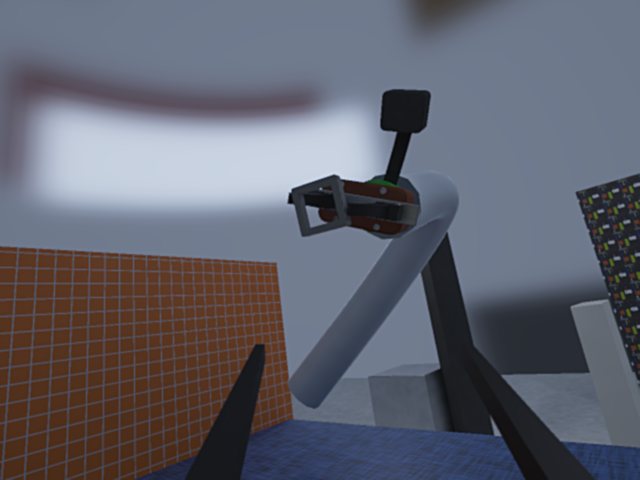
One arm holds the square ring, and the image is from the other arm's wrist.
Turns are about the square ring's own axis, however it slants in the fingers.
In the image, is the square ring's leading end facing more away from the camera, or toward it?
Toward

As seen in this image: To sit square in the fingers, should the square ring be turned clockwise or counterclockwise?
Clockwise

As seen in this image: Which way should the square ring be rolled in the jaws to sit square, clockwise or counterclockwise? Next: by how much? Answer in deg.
25° clockwise
